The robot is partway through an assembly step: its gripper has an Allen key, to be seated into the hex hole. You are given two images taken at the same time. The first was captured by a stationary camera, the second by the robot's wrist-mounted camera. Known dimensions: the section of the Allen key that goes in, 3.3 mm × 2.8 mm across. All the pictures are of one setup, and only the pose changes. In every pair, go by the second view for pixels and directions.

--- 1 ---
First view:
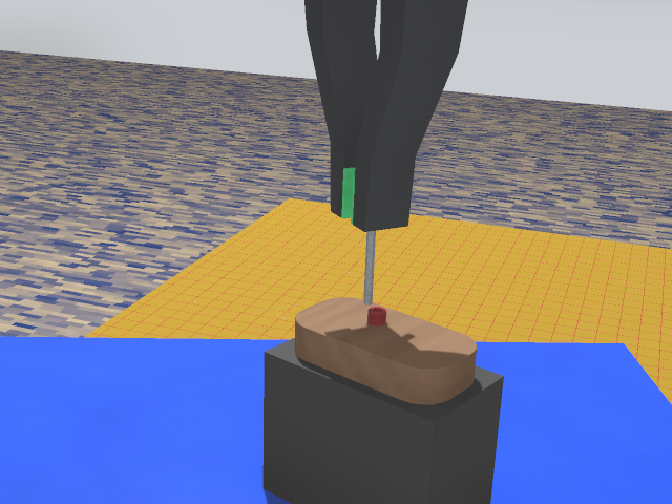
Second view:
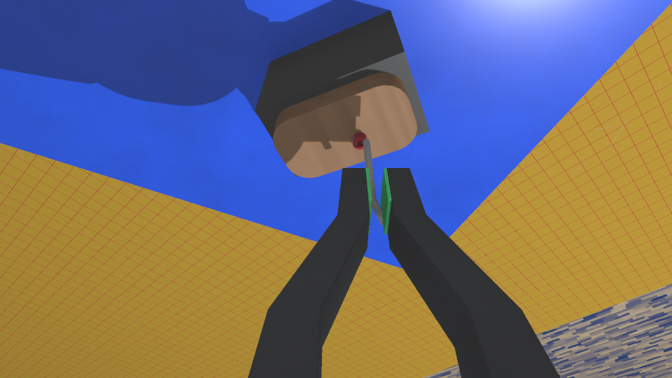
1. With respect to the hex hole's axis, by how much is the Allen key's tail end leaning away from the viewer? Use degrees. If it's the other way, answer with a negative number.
0
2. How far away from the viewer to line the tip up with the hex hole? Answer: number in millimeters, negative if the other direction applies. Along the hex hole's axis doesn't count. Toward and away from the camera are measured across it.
2.3
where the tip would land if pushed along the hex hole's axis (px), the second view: (366, 139)

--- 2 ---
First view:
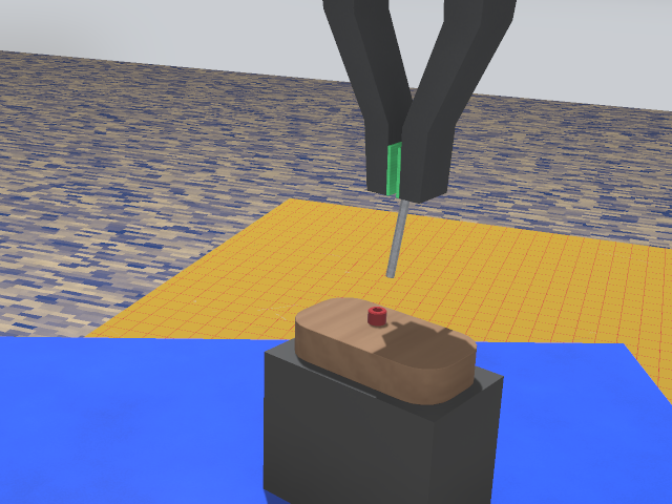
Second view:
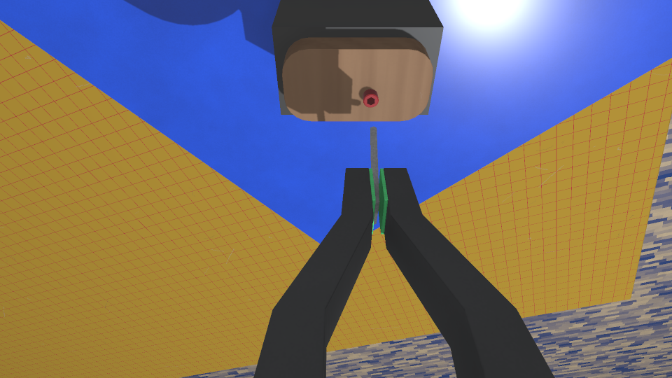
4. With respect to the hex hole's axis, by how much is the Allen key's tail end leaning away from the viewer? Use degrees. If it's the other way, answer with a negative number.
11
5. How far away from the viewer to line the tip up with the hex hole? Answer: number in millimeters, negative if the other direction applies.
-7.9
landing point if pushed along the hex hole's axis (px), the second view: (371, 116)

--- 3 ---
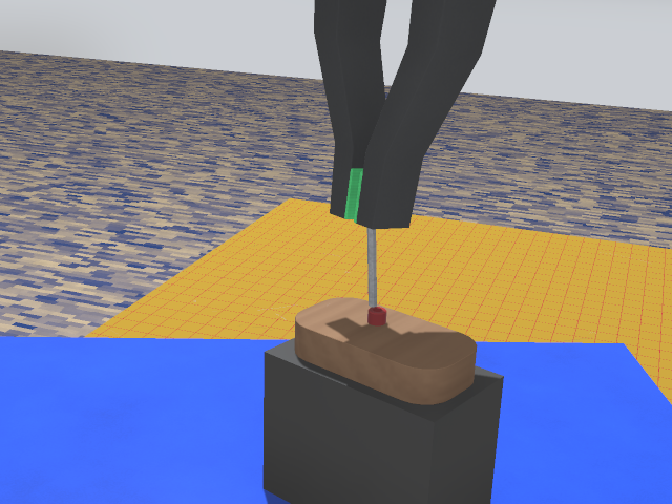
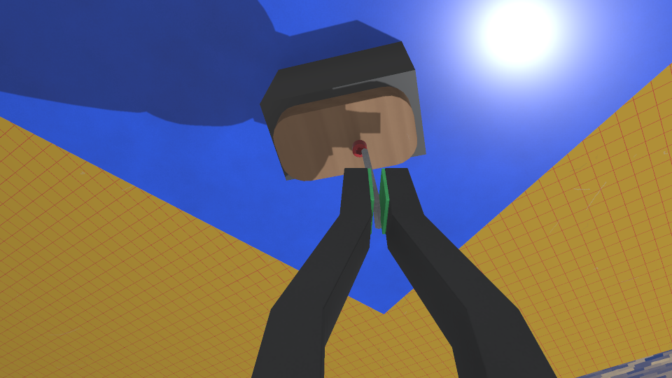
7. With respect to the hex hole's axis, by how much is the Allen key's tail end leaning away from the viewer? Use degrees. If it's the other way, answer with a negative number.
-1
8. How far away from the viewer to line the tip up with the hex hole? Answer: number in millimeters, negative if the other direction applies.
0.3
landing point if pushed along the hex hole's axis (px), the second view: (364, 150)

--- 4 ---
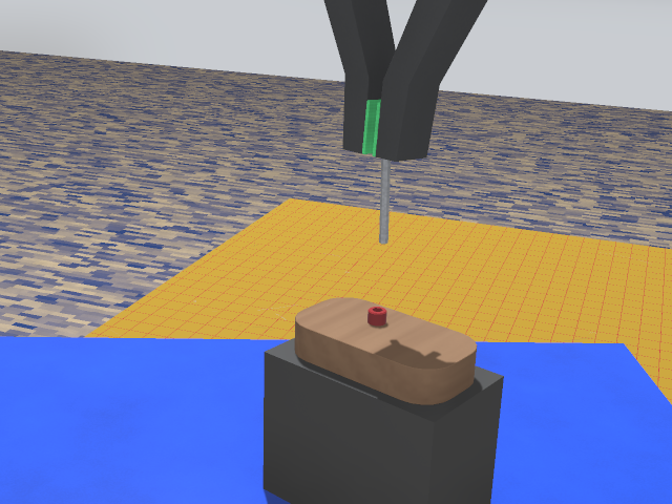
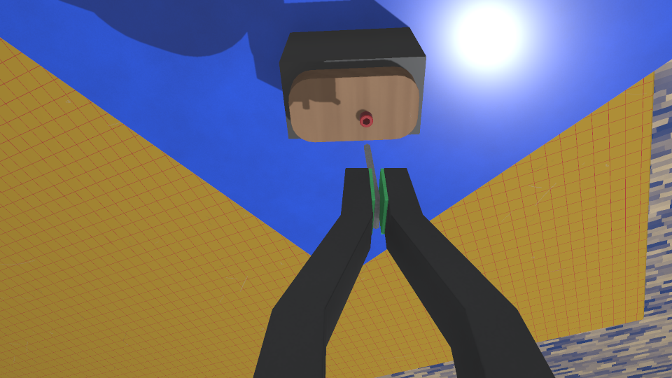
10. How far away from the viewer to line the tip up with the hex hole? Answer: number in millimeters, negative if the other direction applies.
0.4
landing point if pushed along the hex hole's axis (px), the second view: (363, 121)

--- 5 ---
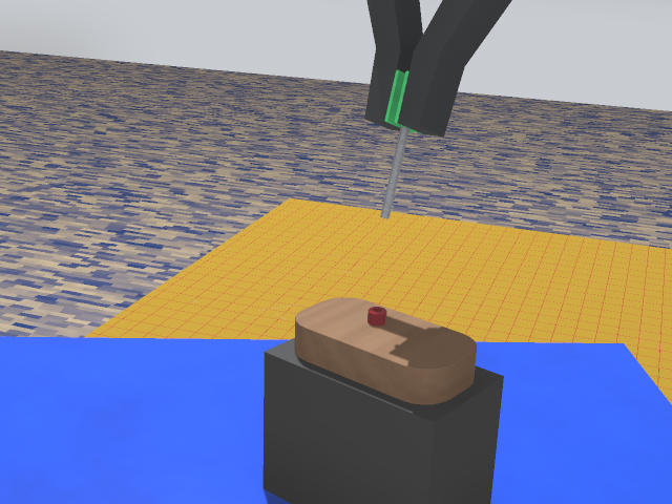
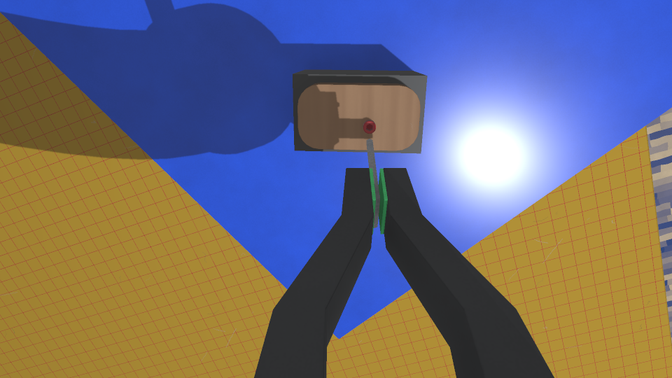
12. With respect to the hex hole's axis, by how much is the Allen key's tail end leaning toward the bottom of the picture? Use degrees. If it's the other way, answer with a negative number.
21
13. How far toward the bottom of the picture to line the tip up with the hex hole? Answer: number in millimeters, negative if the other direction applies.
0.1
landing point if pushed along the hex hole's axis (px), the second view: (367, 127)
